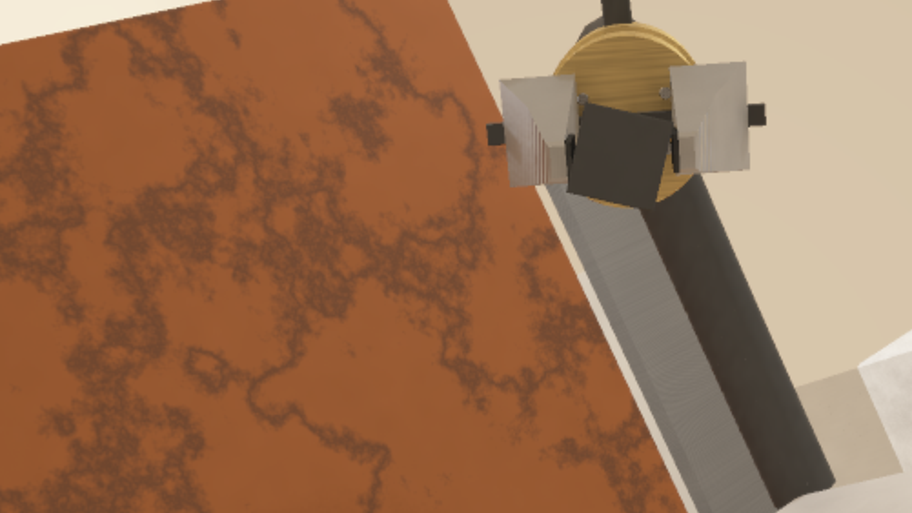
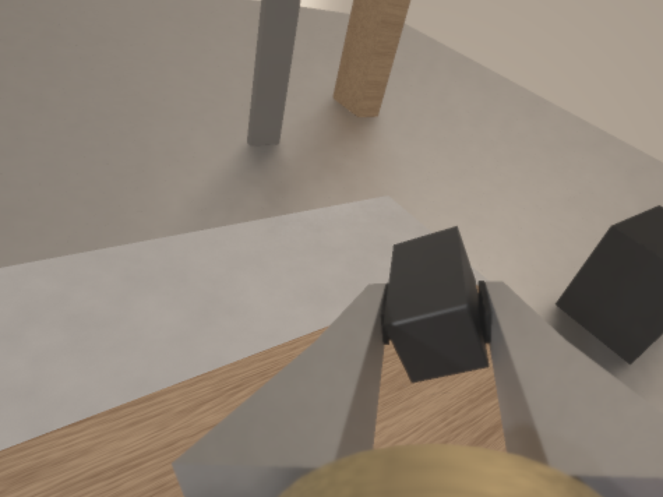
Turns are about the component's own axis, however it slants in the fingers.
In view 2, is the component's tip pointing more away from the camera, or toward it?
Away

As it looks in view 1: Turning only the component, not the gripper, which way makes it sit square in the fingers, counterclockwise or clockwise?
Counterclockwise

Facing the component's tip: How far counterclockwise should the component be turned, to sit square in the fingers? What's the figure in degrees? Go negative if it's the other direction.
+16.6

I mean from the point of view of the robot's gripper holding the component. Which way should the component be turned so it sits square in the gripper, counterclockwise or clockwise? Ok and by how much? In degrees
Clockwise, 16.6°

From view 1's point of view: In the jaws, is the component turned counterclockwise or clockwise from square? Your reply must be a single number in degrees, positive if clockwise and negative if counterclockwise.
+16.6

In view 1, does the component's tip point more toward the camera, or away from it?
Toward
